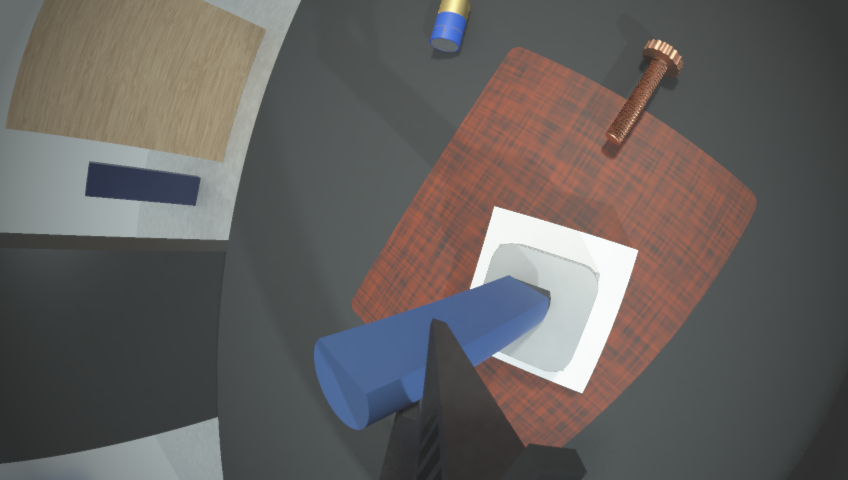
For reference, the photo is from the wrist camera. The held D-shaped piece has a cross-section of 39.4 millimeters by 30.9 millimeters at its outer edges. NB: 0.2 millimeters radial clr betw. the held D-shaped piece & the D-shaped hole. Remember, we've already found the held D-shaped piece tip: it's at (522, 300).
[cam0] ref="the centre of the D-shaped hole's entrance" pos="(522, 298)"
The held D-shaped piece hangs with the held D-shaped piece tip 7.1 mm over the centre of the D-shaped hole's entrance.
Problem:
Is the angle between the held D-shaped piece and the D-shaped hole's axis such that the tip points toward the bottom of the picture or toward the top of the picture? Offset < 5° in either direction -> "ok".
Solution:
Up
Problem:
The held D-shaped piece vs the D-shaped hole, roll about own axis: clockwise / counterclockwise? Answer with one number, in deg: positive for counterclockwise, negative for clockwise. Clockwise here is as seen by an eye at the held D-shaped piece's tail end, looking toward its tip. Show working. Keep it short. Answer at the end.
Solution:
Across its tip, its midline runs from (499, 286) to (546, 314)
Matched to the D-shaped hole, that would run from (499, 289) to (547, 311)
So it's rolled about 7° clockwise
So: -7
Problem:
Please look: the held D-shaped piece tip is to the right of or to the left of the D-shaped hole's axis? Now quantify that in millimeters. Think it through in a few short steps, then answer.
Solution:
Tip at (522, 300), D-shaped hole at (522, 298)
Gap along the axis ≈ 7.1 mm
Pushed straight in, it lands at (524, 298)
Its miss has a component of 1.9 px right
Scale that way ≈ 1.39 px/mm
Offset = 1.9 / 1.39 = 1.4 mm
So: 1.4 mm right
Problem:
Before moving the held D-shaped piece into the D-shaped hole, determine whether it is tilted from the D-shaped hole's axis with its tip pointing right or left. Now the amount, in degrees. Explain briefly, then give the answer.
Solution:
Tip at (522, 300)
50 mm back along its center line: (479, 322)
If it were straight, that would be at (501, 313)
The difference has a component of 23.6 px left
At about 1.74 px/mm, that's 23.6 / 1.74 = 13.6 mm
Its tail end leans asin(13.6 / 50) = 16° that way, so its tip points right
So: 16° right
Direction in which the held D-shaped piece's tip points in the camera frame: [0.71, -0.11, 0.70]
